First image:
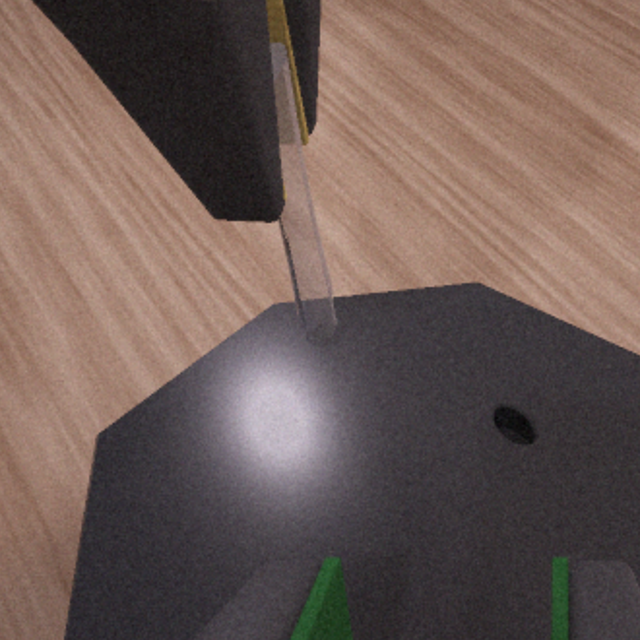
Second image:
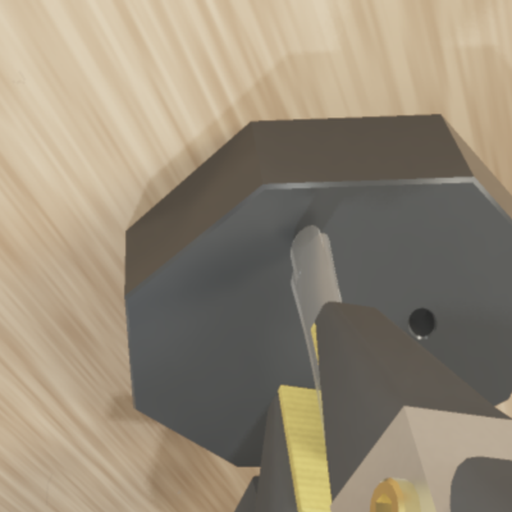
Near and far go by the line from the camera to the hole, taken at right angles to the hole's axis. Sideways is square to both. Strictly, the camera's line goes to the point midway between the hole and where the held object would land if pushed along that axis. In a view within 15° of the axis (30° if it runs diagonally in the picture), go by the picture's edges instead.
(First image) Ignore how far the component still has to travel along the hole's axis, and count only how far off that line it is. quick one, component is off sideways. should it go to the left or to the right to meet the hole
to the right

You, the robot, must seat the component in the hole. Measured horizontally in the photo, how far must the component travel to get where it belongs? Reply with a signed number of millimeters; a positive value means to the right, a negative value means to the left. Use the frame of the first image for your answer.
+28 mm

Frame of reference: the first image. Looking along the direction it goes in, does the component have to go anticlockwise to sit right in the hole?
Yes

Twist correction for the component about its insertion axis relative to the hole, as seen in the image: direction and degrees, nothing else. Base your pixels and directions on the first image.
counterclockwise 36°

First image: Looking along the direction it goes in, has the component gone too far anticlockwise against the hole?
No

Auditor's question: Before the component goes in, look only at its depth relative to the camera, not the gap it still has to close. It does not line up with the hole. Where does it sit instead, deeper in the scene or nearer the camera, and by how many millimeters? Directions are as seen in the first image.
Deeper in the scene, 23 mm

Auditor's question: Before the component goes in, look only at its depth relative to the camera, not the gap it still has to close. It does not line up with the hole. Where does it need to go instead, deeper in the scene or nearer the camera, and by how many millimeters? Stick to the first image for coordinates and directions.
Nearer the camera, 23 mm
